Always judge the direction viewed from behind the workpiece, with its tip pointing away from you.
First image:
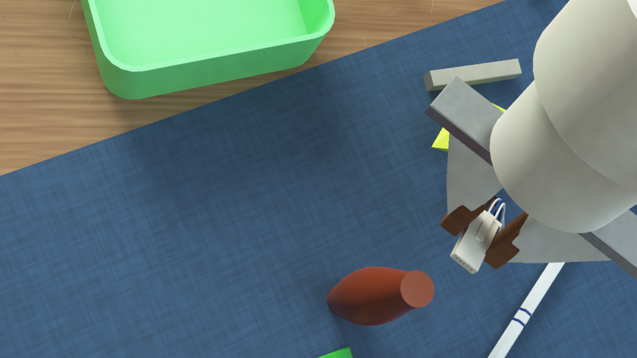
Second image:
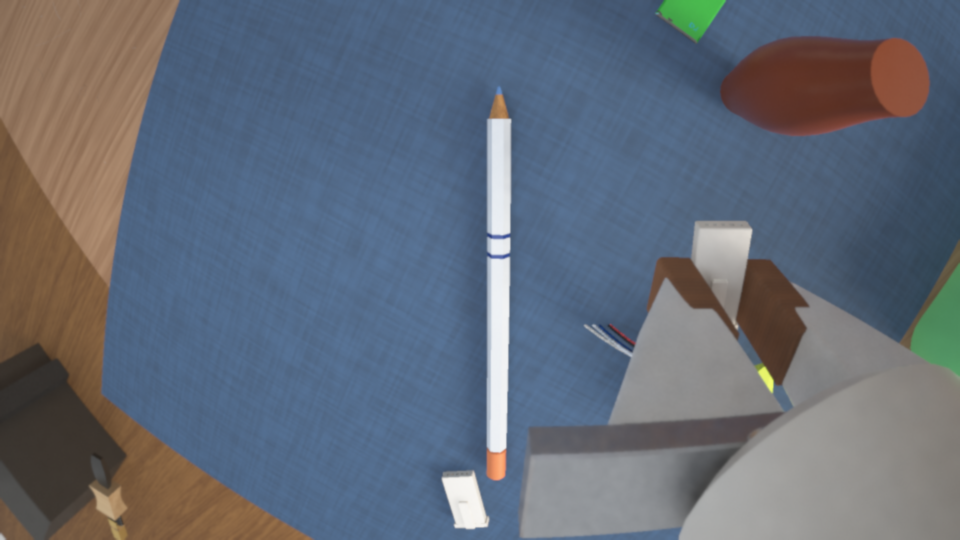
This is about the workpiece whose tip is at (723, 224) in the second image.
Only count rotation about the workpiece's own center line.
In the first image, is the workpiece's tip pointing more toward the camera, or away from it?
toward
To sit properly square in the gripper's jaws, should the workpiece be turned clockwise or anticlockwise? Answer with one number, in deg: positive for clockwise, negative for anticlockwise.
8.2
